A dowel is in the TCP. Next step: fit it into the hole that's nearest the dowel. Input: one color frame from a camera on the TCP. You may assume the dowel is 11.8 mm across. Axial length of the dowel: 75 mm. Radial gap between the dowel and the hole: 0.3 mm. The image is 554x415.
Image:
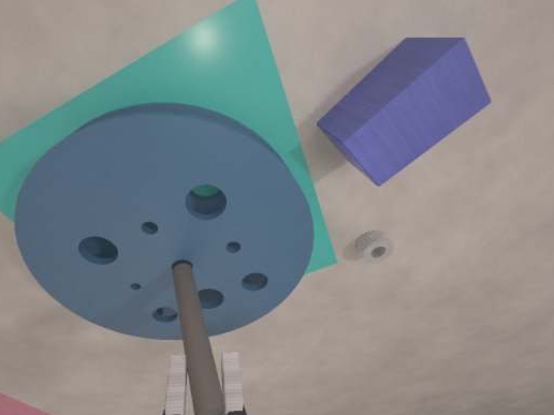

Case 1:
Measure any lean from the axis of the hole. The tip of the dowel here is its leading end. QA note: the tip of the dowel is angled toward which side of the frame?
Left
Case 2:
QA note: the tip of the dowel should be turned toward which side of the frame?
Right
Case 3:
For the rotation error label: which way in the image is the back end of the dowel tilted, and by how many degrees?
Right, 11.9°
